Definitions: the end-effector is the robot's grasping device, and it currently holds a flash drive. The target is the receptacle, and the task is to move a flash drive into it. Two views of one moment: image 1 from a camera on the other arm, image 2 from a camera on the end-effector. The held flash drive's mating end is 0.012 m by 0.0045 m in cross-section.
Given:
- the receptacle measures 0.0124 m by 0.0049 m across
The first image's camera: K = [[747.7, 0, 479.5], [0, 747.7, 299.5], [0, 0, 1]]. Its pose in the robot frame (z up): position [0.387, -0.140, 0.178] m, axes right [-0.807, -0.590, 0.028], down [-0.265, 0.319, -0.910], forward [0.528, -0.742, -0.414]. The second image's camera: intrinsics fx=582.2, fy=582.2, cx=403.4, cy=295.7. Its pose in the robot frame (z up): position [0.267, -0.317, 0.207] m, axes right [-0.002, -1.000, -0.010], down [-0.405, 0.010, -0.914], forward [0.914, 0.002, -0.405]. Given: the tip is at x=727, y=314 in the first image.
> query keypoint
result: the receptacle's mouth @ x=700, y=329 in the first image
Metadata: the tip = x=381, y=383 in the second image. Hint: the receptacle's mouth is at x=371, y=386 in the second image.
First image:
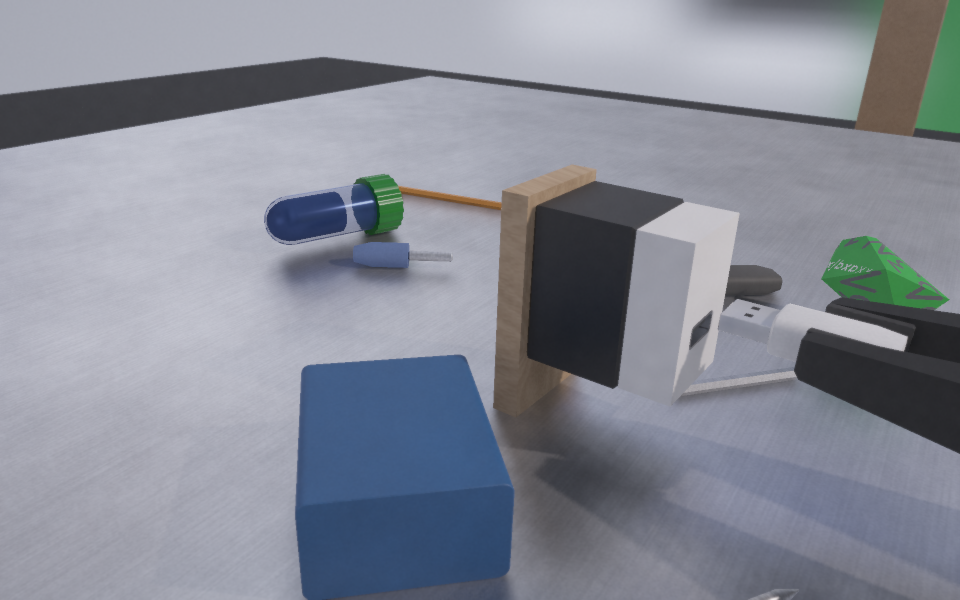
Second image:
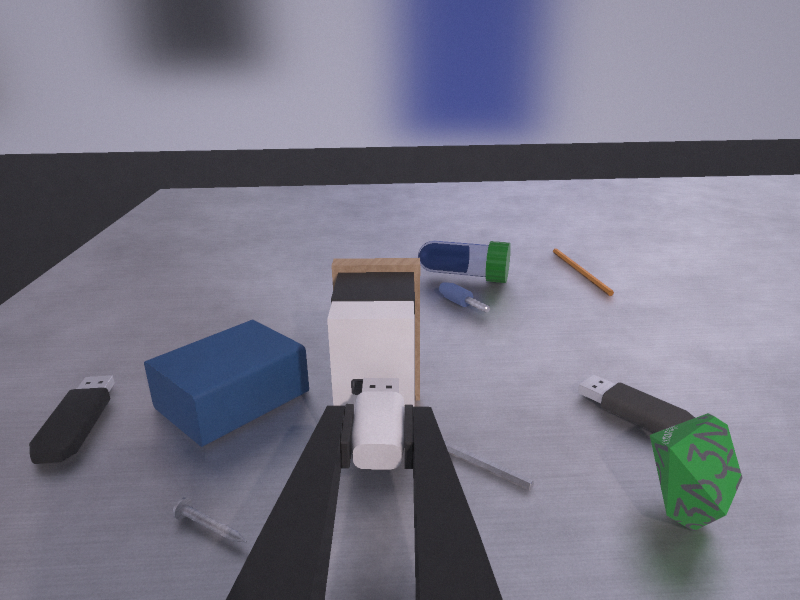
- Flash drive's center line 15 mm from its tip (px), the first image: x=790, y=331
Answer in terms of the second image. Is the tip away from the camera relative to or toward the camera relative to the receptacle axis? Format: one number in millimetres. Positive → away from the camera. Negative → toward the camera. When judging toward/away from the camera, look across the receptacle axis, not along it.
-4.6
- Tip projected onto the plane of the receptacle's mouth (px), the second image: x=381, y=376
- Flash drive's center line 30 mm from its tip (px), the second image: x=378, y=439
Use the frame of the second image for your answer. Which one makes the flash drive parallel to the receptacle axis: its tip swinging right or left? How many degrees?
0 degrees
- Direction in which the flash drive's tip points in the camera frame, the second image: [-0.01, -0.40, 0.92]
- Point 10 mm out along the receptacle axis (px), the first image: x=741, y=341
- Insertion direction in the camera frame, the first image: [-0.81, -0.26, 0.53]
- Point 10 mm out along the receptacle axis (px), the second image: x=369, y=403
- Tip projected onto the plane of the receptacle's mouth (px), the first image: x=709, y=309
